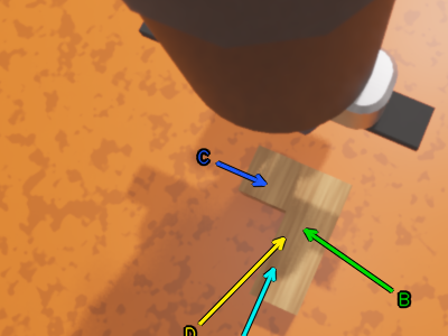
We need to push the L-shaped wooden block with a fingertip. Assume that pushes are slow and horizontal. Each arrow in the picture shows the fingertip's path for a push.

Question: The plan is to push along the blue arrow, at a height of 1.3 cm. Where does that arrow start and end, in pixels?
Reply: From (218, 163) to (264, 183)

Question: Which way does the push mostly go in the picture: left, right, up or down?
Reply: right

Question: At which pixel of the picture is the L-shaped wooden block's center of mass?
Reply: (294, 222)

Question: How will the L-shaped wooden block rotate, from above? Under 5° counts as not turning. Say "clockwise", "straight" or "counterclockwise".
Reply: clockwise
